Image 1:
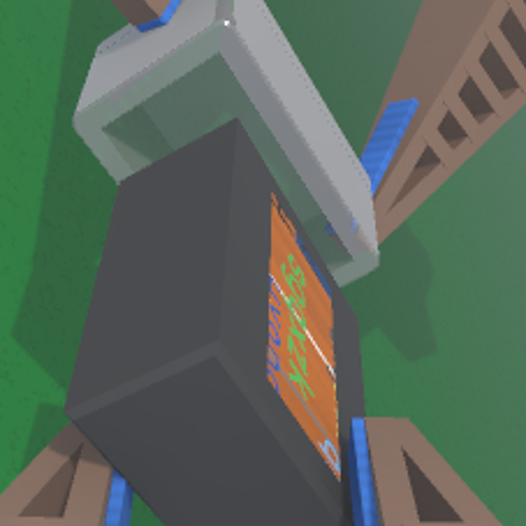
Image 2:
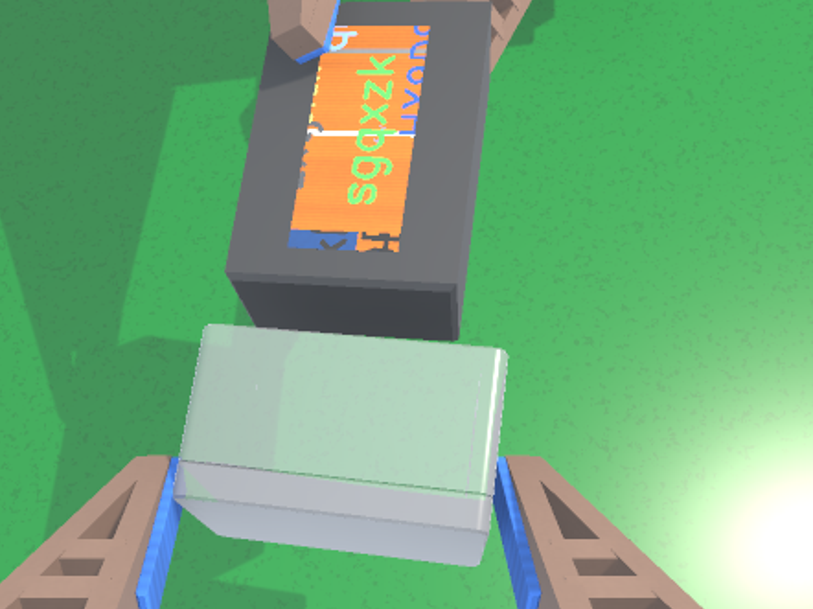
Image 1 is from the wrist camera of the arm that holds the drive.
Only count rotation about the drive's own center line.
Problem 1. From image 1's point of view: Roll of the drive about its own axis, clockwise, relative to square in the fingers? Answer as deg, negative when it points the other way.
-31

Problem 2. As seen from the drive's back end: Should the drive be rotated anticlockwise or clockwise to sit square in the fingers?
clockwise

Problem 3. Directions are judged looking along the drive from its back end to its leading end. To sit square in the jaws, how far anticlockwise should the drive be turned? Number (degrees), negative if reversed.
-31
